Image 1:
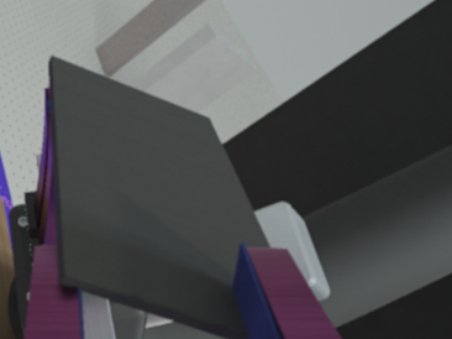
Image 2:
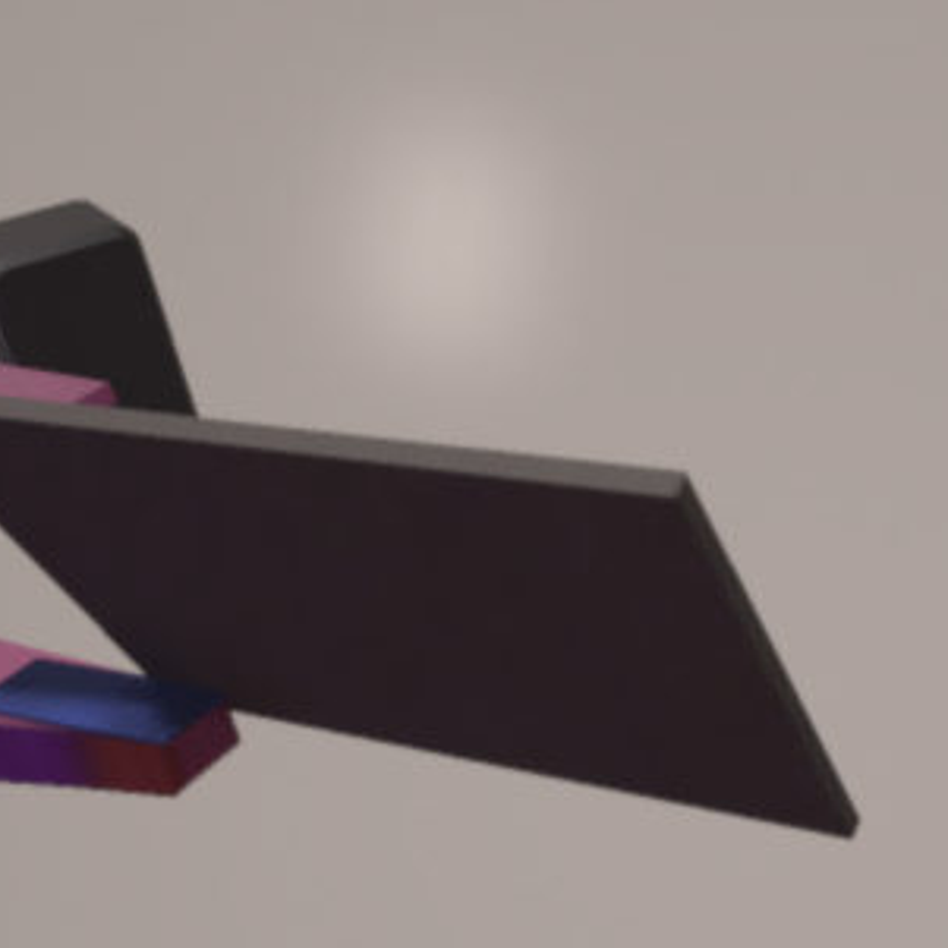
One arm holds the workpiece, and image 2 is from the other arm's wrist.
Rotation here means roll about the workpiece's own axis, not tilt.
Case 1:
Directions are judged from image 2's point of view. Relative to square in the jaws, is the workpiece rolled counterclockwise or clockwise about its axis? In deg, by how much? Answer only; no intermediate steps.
counterclockwise, 23 degrees
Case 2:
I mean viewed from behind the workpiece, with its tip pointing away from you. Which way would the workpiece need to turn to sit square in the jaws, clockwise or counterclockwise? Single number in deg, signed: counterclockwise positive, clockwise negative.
23
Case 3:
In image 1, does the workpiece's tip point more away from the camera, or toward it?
away
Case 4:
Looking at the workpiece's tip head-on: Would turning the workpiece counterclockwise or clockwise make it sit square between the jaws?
clockwise
